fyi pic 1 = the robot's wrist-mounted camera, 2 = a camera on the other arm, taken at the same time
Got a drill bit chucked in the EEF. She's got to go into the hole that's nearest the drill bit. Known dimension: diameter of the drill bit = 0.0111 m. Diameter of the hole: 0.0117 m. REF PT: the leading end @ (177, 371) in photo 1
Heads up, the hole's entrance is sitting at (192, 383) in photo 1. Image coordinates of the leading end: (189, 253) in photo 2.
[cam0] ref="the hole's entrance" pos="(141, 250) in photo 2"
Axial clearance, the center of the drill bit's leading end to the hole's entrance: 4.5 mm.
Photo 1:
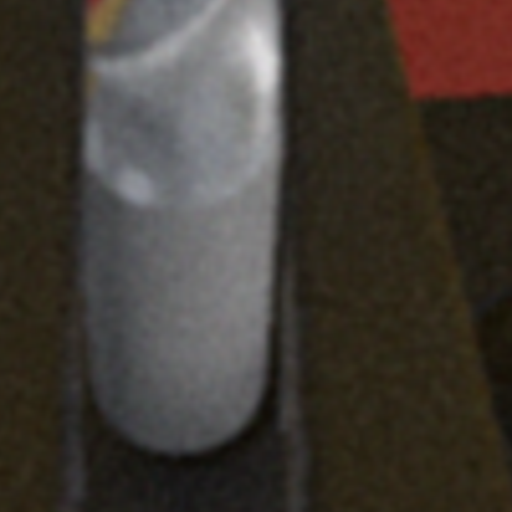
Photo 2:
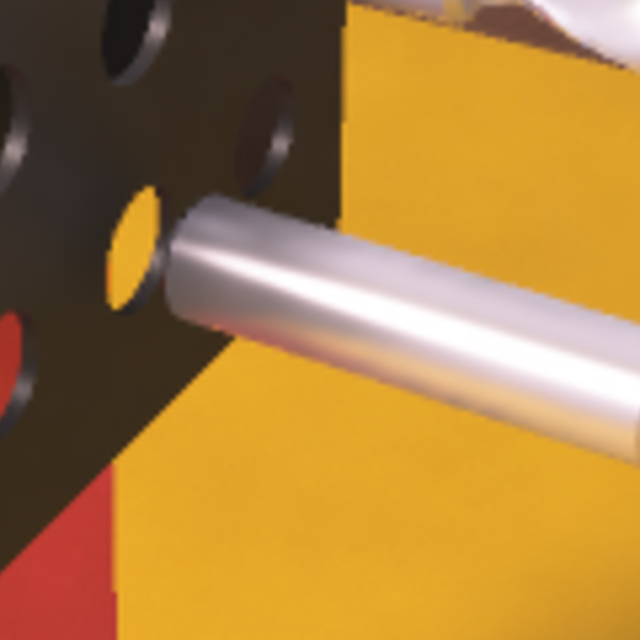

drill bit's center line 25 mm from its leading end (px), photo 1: (177, 240)
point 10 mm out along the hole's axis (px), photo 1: (183, 331)
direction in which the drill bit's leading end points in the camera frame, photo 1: [0.00, 0.49, 0.87]
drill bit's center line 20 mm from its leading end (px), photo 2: (390, 317)
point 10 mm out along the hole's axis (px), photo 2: (242, 281)
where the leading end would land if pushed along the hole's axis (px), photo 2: (144, 240)
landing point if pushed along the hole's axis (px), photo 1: (181, 393)
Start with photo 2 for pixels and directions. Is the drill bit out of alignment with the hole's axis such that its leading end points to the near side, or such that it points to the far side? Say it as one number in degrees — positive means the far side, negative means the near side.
+3
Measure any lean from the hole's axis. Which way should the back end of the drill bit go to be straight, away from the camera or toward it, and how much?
Away from the camera, 3 degrees.
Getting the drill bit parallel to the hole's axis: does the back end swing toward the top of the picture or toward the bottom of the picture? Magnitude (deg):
1 degree up
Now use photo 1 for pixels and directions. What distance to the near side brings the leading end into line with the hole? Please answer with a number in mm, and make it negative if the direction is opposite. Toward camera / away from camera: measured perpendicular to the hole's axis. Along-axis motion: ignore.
-0.6
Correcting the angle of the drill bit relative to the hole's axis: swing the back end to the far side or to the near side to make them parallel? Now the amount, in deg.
2 degrees to the far side
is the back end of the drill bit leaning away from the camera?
no
